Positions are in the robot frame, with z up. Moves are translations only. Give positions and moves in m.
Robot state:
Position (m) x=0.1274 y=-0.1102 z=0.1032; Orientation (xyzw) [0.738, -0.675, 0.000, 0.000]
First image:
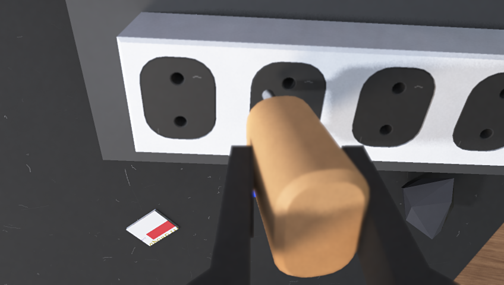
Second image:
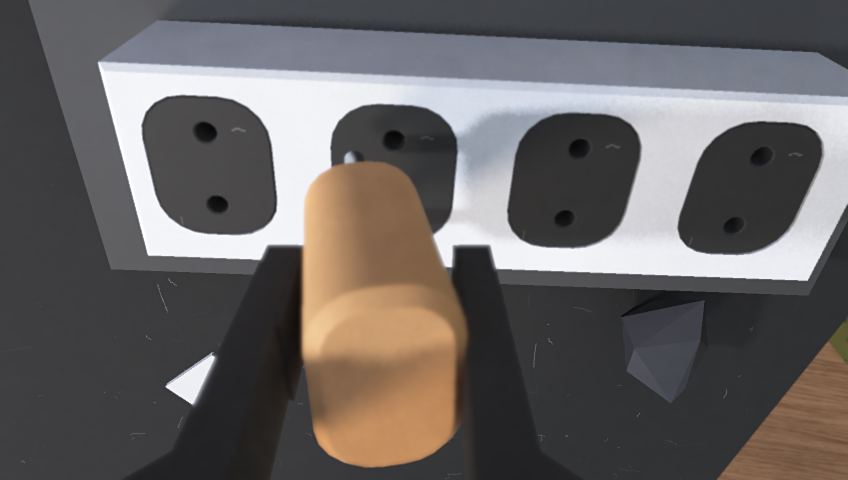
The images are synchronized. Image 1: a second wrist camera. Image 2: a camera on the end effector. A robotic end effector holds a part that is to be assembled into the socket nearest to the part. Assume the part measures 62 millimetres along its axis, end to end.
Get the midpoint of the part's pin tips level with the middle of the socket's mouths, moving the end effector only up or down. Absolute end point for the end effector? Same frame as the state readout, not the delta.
x=0.1274 y=-0.1102 z=0.0945
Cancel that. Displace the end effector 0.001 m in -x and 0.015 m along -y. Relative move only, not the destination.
x=-0.0010 y=-0.0150 z=0.0000
